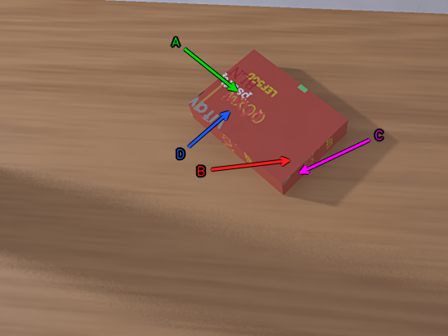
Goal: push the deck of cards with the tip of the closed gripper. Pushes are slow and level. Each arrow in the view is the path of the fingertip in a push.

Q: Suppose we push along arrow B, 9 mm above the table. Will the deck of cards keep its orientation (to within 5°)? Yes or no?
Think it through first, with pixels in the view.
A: The push goes from (212, 169) to (288, 160).
In the view, it goes mostly right.
The center of mass is at (267, 118).
The push's line passes below the center of mass.
Pushing right, below the center of mass, turns it counterclockwise.
Answer: No
